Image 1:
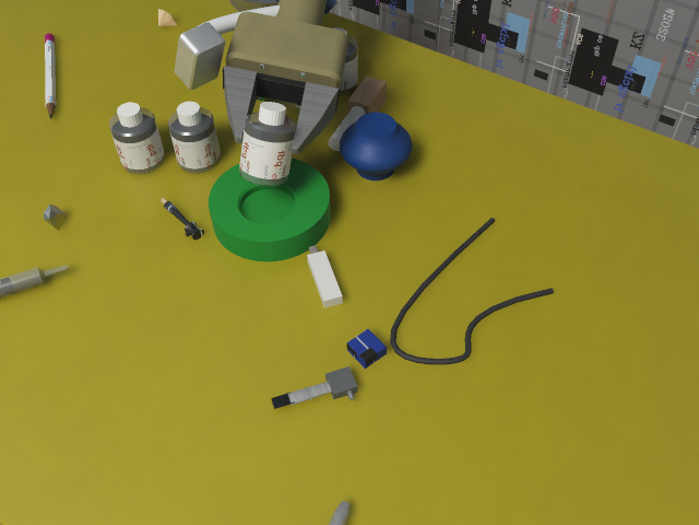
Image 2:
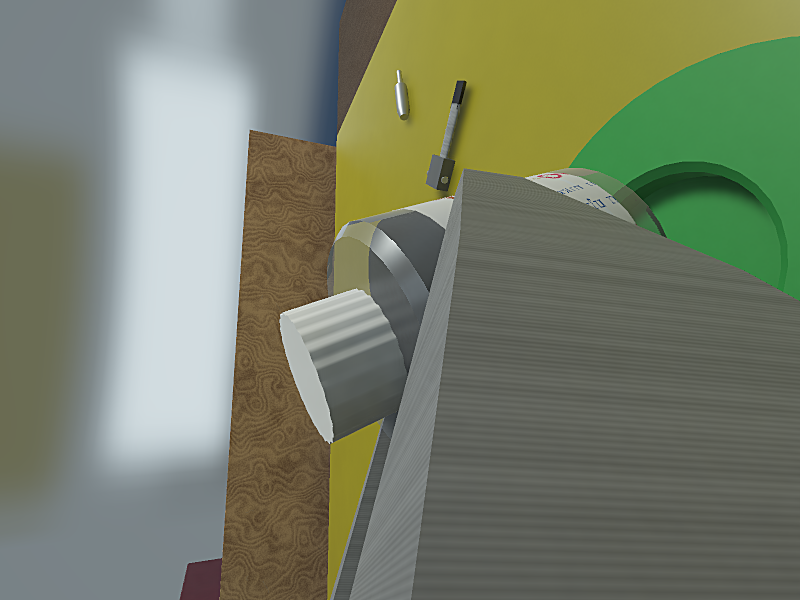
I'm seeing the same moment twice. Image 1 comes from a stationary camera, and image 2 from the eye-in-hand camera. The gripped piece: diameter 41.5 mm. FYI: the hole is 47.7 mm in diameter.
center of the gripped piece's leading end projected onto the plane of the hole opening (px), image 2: (667, 277)
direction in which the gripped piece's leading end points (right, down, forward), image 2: [0.85, -0.31, 0.43]
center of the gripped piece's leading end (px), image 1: (263, 175)
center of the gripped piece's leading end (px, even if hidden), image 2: (578, 266)
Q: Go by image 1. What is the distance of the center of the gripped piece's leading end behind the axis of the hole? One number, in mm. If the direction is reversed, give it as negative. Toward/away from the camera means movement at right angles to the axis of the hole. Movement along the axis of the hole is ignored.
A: 3.1
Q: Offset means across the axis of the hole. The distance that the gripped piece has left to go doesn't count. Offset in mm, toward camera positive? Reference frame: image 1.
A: -3.1 mm
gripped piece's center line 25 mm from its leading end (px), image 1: (267, 148)
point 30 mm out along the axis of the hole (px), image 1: (263, 176)
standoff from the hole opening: 27.4 mm
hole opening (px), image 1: (267, 201)
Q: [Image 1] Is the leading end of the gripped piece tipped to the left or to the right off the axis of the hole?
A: left
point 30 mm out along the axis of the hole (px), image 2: (560, 258)
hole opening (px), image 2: (657, 270)
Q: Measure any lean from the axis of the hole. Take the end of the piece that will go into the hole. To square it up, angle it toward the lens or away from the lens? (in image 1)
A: Away from the lens
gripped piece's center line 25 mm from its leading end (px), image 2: (489, 302)
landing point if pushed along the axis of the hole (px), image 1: (266, 199)
